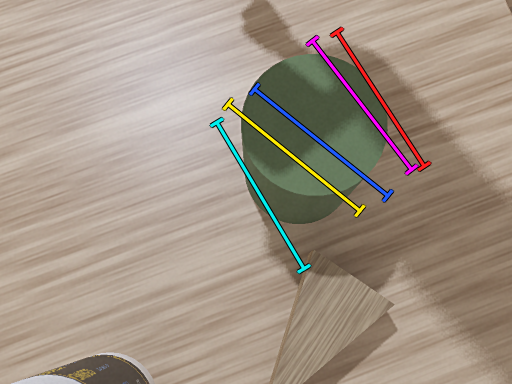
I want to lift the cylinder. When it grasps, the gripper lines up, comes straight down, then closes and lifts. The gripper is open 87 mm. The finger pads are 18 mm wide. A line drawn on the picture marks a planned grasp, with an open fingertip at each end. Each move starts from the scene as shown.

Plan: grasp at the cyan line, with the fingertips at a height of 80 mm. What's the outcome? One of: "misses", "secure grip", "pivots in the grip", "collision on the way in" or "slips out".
slips out

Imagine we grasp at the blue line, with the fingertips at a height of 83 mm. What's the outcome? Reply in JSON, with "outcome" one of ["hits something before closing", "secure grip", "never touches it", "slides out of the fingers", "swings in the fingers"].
{"outcome": "secure grip"}

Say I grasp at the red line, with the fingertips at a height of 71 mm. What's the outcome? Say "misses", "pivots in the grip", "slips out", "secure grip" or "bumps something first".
misses

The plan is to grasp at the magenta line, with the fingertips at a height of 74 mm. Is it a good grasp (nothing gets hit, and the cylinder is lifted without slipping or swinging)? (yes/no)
no
